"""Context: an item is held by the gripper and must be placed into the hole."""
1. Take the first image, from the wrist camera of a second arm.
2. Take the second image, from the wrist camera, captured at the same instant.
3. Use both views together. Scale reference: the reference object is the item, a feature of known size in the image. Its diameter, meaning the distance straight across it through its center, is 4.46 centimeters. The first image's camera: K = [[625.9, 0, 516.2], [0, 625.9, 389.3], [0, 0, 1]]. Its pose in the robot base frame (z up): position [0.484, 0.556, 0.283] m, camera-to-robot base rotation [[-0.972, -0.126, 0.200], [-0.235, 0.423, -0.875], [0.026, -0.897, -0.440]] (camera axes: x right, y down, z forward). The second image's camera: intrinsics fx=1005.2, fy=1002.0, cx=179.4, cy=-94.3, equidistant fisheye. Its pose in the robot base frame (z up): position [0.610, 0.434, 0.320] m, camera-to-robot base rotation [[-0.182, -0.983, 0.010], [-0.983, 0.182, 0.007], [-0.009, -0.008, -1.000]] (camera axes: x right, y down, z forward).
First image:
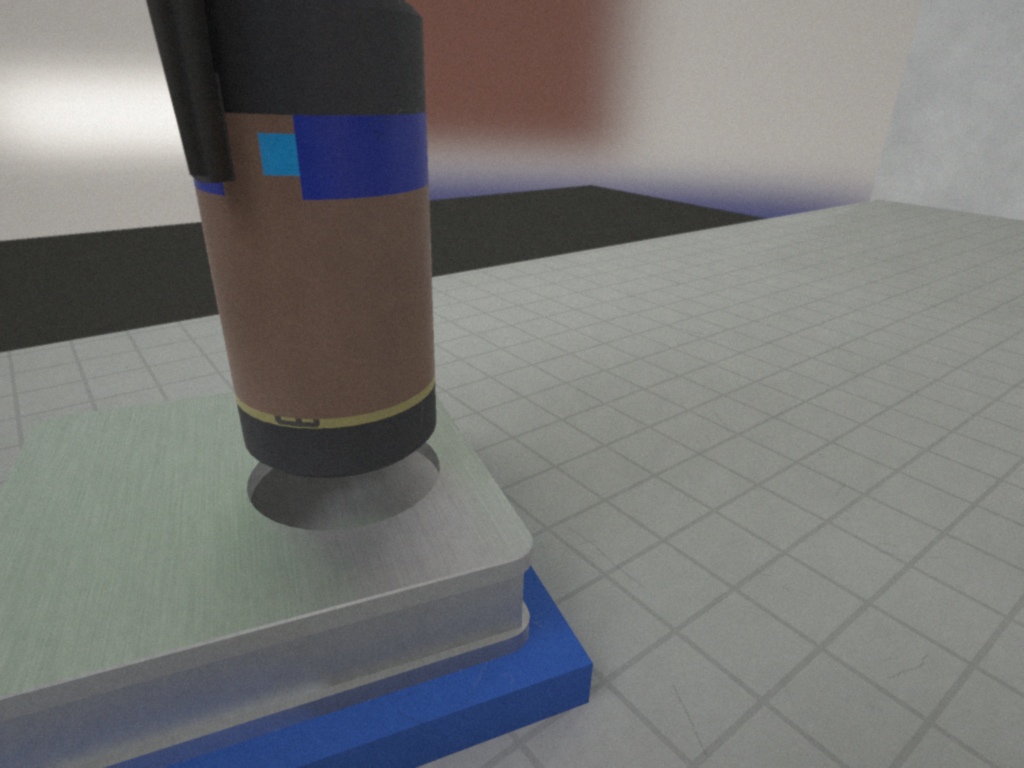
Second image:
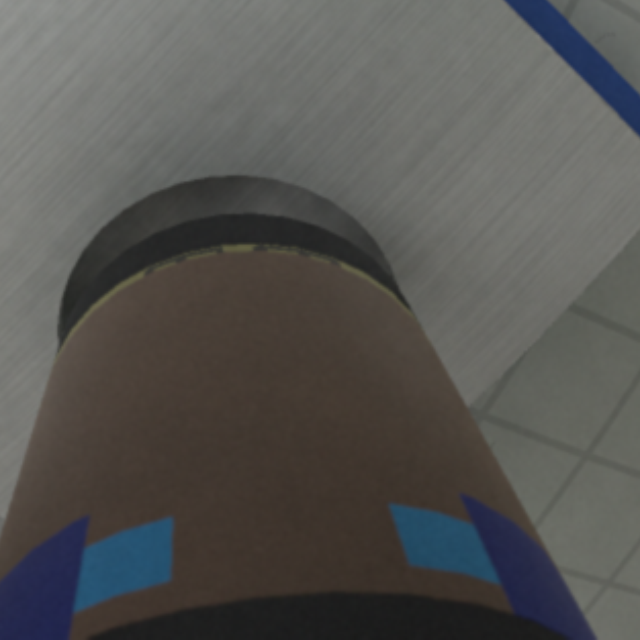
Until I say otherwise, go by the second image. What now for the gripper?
It's lined up and straight, so slide it straight in.
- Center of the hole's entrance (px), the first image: (346, 470)
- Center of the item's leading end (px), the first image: (344, 430)
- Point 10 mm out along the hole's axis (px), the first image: (342, 436)
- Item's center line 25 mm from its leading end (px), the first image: (333, 333)
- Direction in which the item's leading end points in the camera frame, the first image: [-0.03, 0.90, 0.44]
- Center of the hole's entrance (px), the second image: (231, 339)
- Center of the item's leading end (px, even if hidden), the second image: (240, 377)
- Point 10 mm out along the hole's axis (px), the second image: (234, 371)
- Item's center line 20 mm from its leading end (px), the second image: (248, 458)
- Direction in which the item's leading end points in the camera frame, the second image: [0.01, 0.01, 1.00]
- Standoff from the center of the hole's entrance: 11 mm
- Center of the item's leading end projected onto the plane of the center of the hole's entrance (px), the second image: (236, 340)
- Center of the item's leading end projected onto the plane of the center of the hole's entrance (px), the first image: (348, 469)
